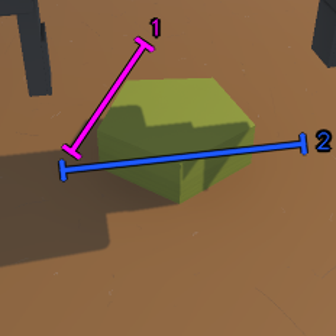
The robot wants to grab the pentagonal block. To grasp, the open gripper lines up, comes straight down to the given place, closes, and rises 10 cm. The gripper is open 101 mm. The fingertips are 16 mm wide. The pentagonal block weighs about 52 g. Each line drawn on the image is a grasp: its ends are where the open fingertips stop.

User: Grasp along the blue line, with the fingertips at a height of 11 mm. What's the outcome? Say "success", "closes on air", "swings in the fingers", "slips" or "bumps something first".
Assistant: success
